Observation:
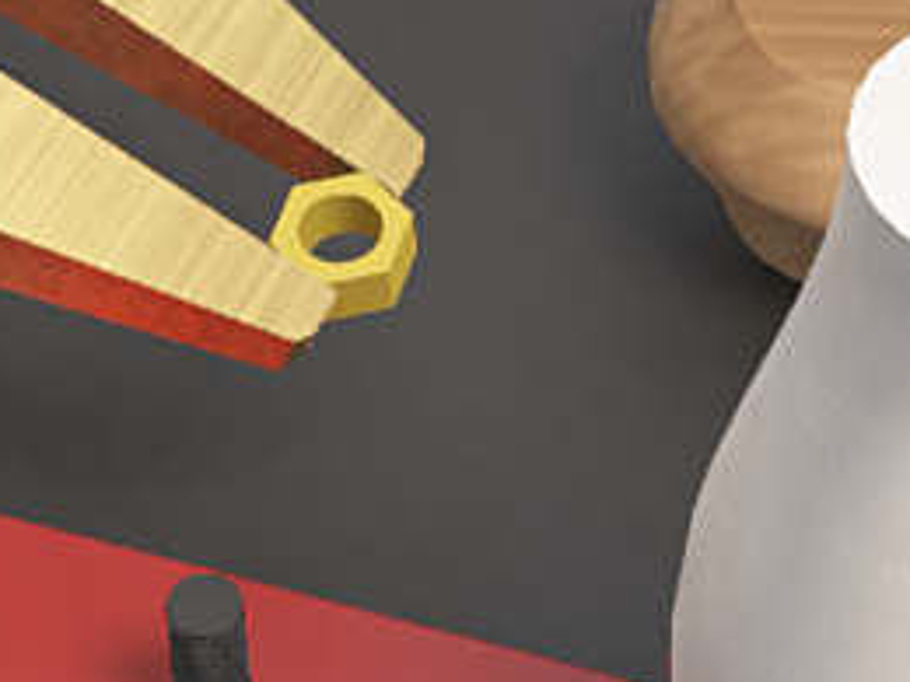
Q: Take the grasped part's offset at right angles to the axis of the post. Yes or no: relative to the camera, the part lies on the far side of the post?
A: Yes
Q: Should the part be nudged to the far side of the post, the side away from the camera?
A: No
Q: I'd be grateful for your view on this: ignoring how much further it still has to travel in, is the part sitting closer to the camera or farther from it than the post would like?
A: farther
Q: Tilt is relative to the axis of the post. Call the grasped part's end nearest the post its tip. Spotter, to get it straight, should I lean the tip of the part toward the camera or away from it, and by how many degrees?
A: Toward the camera, 4°
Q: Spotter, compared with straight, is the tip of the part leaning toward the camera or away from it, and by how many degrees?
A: Away from the camera, 4°
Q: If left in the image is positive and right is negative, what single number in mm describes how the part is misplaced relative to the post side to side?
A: -17.0 mm
